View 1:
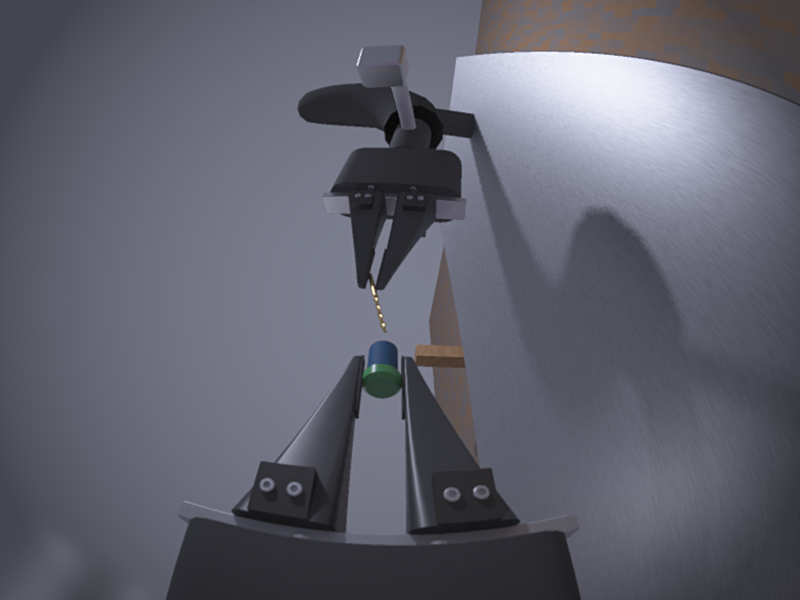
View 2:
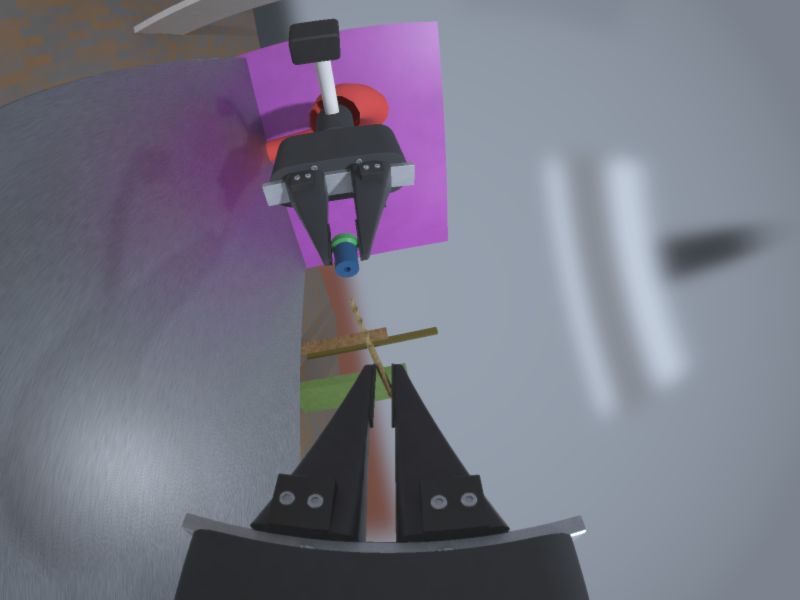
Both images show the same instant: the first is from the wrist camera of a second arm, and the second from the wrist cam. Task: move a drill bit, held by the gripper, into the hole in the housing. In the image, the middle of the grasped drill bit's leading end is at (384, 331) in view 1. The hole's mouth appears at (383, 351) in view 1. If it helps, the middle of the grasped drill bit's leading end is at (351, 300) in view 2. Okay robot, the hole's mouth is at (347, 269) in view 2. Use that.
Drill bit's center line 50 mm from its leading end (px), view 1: (371, 282)
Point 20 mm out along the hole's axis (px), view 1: (384, 327)
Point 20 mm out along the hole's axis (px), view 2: (350, 297)
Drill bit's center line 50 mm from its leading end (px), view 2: (384, 378)
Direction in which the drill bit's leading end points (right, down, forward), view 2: [-0.38, -0.70, 0.60]
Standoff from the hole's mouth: 19.9 mm
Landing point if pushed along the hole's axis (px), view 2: (348, 272)
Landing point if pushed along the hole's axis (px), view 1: (383, 355)

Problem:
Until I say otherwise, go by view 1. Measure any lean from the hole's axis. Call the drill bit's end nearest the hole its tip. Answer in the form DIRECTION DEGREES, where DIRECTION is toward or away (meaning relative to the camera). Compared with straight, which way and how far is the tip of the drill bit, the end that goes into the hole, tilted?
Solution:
away 3

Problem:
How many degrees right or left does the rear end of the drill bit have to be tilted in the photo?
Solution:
12° right.

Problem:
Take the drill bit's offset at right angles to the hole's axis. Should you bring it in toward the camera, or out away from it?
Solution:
In toward the camera

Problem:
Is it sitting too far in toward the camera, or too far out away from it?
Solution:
Too far out away from it

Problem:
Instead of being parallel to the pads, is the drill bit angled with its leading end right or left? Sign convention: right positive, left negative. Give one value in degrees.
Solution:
21

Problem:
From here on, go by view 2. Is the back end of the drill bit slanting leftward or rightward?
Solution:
It slants rightward.

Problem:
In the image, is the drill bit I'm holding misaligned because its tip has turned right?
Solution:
No

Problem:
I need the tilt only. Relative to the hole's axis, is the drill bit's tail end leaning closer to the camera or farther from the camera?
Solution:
Closer

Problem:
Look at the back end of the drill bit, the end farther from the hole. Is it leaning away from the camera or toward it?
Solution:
Toward it
